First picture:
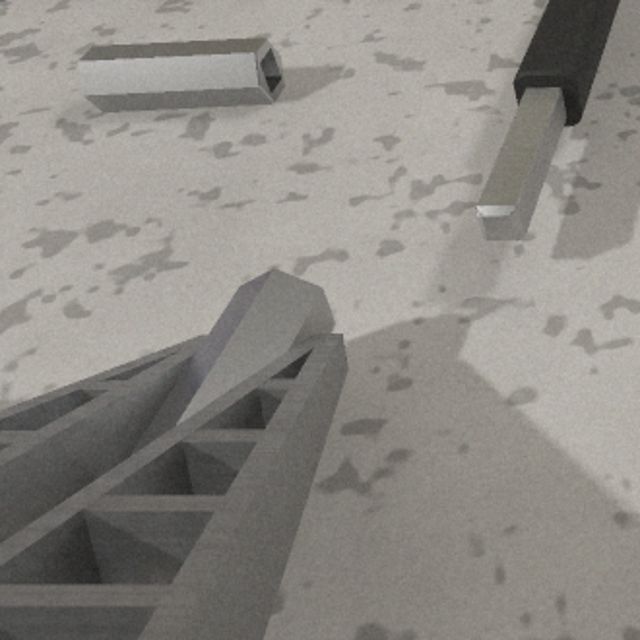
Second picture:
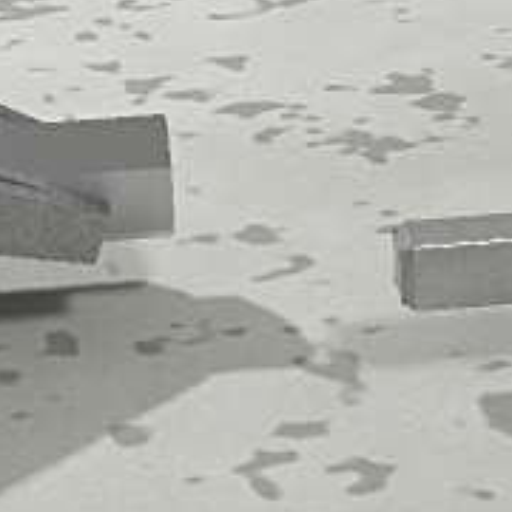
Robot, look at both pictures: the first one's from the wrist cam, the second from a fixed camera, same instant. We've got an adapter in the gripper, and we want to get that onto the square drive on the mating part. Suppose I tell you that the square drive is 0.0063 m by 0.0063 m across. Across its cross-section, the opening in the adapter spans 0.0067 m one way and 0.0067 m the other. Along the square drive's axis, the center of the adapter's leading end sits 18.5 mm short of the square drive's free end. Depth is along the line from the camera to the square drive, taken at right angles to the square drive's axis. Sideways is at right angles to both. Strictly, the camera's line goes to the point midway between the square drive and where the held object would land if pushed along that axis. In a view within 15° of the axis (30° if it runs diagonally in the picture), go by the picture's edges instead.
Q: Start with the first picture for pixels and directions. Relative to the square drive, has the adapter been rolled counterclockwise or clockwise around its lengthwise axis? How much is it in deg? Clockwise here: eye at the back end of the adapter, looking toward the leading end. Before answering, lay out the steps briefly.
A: Across its leading end, its midline runs from (257, 275) to (319, 331)
Matched to the square drive, that would run from (275, 271) to (302, 334)
So it's rolled about 28° counterclockwise
Answer: Counterclockwise, 28°

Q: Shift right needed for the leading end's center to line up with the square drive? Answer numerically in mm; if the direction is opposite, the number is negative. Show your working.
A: Leading end at (289, 303), square drive at (498, 227)
Gap along the axis ≈ 18.5 mm
Pushed straight on, it lands at (336, 223)
Its miss has a component of 148.4 px left
Scale that way ≈ 7.09 px/mm
Offset = 148.4 / 7.09 = 20.9 mm
Answer: +20.9

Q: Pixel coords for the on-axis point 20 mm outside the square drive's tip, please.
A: (464, 315)

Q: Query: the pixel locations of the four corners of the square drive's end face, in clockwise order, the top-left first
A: (477, 213), (512, 212), (519, 241), (485, 241)

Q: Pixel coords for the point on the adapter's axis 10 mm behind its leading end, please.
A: (259, 354)

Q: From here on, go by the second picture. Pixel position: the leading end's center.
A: (170, 175)

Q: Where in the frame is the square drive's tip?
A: (397, 267)

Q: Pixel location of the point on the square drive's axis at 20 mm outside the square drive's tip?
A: (170, 286)

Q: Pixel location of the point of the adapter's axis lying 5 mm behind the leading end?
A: (118, 179)

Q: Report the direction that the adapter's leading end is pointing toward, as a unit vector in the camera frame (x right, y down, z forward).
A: [0.99, -0.08, 0.06]

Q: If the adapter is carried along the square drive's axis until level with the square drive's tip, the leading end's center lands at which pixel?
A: (360, 160)

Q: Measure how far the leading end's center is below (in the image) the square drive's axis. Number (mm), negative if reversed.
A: -10.1

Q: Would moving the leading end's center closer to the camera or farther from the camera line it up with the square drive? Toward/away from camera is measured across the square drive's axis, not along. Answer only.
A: Closer

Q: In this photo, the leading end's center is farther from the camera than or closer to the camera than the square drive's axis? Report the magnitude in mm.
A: Farther, 22.1 mm
